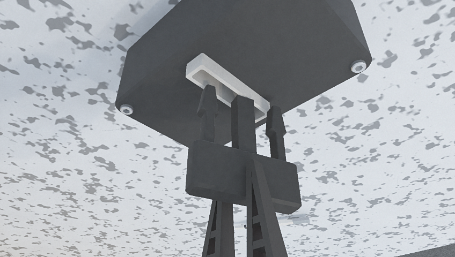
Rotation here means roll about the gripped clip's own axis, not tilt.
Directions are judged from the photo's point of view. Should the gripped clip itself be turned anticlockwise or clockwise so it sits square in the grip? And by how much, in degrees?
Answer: 20.8° clockwise
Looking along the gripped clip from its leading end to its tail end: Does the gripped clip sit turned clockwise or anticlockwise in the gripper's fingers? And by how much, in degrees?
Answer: 20.8° clockwise
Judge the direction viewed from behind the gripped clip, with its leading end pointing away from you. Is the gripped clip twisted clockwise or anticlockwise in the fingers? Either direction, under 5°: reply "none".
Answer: anticlockwise
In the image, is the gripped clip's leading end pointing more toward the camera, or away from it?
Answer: away
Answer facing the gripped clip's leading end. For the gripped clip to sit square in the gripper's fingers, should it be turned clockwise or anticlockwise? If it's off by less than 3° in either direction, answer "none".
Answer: anticlockwise
